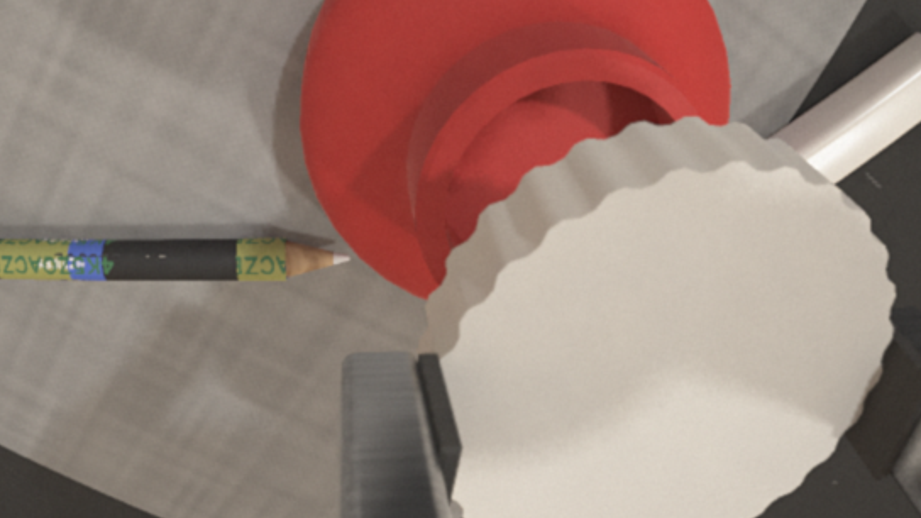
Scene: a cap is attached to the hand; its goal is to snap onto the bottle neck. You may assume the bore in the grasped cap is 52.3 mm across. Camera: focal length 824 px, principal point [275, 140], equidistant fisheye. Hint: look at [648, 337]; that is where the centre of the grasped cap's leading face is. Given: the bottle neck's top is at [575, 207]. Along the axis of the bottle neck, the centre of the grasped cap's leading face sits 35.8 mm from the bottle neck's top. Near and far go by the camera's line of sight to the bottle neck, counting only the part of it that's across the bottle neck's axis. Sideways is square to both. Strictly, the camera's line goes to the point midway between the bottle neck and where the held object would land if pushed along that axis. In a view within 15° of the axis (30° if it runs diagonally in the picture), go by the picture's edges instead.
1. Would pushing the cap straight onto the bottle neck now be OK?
Yes. It's lined up and straight, so guide it straight on.
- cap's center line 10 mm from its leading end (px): [674, 389]
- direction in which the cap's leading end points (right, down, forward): [0.07, -0.38, 0.92]
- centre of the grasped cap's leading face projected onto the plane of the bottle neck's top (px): [576, 205]
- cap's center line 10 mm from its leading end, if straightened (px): [674, 388]
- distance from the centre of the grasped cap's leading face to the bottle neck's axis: 0.4 mm
